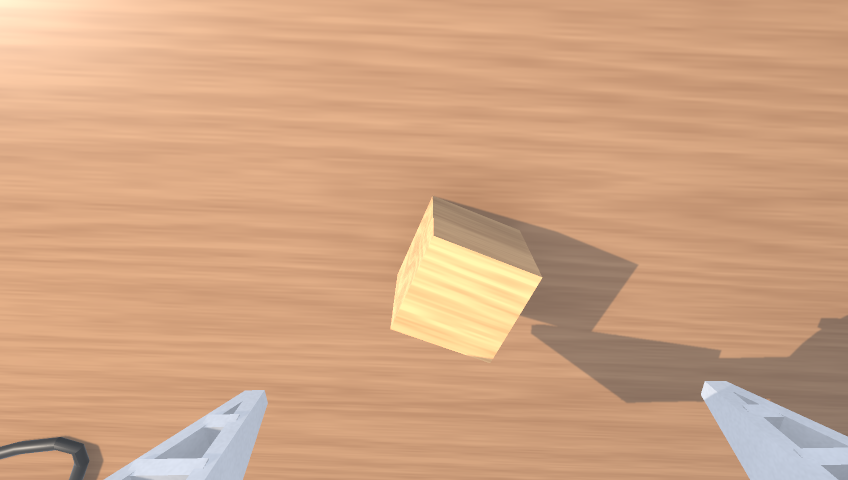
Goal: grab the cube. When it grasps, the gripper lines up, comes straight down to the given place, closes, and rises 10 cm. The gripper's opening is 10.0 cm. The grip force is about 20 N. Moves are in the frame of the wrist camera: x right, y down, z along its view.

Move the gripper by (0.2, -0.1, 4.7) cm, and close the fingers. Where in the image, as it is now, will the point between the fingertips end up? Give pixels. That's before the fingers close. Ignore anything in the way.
(469, 340)

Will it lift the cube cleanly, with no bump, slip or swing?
No

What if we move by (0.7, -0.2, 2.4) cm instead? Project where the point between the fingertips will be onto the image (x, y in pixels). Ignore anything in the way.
(496, 354)

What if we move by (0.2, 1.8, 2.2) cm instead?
(478, 429)

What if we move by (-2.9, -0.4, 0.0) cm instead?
(353, 376)

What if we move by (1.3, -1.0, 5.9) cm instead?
(496, 308)

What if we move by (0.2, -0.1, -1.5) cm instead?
(500, 415)

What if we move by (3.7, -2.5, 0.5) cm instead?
(635, 281)

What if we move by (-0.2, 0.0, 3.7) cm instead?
(458, 350)
